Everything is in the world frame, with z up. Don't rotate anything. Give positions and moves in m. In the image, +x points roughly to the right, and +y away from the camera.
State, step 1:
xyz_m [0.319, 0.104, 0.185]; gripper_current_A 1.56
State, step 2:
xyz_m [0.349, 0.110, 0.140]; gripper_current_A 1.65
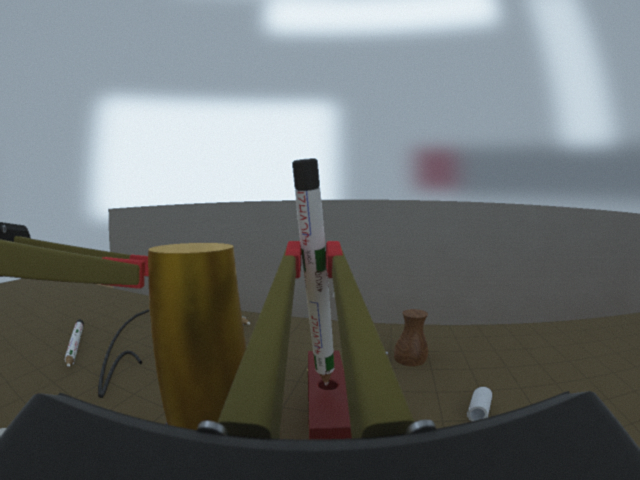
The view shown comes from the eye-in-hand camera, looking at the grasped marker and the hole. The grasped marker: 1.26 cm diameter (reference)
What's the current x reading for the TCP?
0.349 m
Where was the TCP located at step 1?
[0.319, 0.104, 0.185]
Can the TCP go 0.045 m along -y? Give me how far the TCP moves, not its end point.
[0.000, -0.045, 0.000]
